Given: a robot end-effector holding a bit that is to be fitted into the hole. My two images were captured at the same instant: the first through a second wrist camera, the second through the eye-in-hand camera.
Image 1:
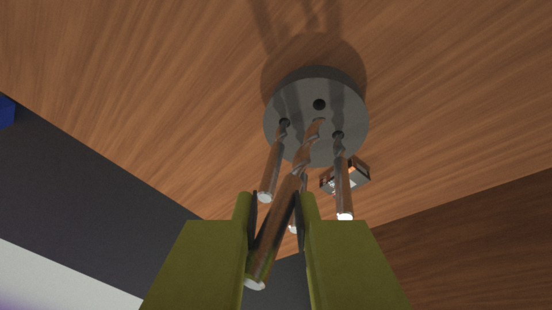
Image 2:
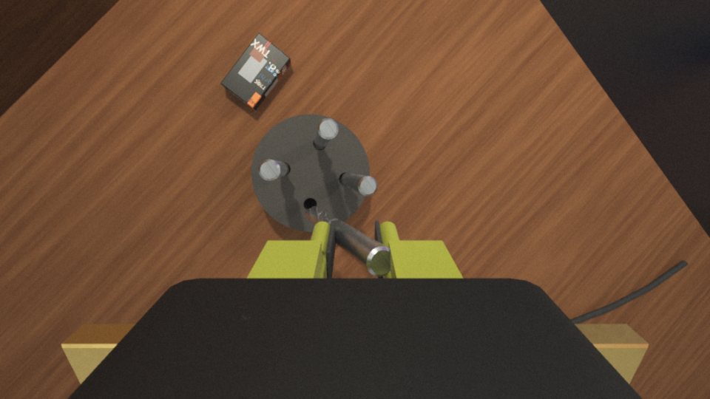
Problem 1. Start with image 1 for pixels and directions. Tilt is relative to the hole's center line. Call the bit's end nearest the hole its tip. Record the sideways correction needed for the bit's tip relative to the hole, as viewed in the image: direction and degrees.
Left, 10°

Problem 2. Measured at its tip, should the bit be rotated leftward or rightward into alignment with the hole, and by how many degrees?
Leftward, 10°

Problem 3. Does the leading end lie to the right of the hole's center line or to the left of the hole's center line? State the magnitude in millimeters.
Right, 0.1 mm

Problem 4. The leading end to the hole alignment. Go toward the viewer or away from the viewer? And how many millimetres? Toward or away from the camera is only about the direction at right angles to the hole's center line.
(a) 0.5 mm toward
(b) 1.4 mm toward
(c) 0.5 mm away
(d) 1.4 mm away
d

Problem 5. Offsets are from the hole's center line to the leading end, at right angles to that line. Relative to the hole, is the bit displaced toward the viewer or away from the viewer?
Toward the viewer

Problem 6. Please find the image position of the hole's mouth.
[319, 104]

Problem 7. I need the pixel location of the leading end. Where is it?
[318, 120]

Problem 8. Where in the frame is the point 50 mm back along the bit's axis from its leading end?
[298, 168]

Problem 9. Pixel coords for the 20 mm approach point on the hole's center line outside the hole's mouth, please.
[318, 117]

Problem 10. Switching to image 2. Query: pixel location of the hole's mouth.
[310, 204]

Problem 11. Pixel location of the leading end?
[310, 211]

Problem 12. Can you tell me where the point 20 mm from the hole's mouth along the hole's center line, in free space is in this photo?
[310, 208]

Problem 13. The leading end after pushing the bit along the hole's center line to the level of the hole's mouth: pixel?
[310, 206]

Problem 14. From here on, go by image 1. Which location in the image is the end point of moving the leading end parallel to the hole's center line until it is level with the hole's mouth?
[319, 103]
